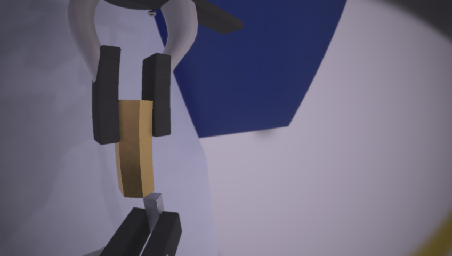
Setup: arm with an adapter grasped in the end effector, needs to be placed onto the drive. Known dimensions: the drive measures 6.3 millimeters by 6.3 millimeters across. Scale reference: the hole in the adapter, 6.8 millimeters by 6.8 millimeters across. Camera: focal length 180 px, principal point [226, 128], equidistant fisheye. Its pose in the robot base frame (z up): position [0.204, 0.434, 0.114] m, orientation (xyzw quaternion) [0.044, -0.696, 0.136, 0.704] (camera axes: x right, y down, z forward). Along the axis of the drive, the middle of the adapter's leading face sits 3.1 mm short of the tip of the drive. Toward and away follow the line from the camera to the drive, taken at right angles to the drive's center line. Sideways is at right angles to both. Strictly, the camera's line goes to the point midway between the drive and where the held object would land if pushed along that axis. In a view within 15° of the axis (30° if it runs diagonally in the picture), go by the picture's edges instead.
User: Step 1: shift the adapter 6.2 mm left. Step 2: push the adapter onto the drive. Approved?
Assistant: Not yet. That move goes the wrong way. Tilt the adapter's back end 3° left, pivoting on its leading end. Turn it 13° counterclockwise, as seen from its back end. Shift the adapter 6.2 mm right. Then push it straight on.
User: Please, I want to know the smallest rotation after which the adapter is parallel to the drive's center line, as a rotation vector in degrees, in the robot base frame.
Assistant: [3, 1, 0]
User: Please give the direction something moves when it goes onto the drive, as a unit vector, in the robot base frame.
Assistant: [-0.36, 0.92, -0.12]
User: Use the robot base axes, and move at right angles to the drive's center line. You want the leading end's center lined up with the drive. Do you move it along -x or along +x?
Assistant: -x
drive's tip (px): [152, 195]
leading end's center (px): [136, 190]
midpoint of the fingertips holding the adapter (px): [132, 137]
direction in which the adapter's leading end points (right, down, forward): [-0.06, 0.99, 0.11]
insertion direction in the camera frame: [0.00, 0.99, 0.12]
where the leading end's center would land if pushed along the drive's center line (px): [137, 197]
